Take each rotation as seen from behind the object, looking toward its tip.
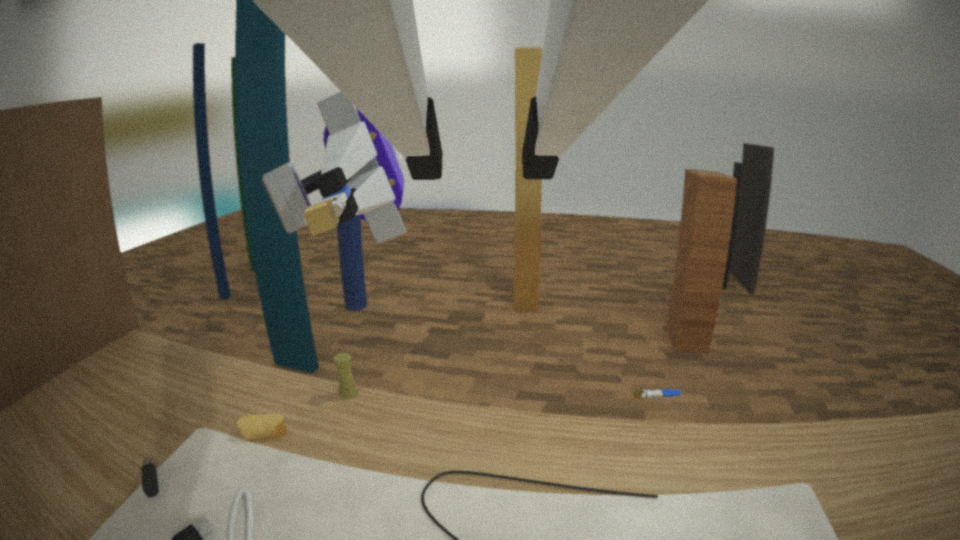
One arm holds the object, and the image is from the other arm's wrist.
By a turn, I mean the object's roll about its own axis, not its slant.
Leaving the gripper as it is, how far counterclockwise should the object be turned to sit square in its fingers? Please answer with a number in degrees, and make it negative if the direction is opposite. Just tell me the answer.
-5
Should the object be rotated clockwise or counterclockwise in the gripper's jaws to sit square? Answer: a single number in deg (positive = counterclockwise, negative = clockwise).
-5
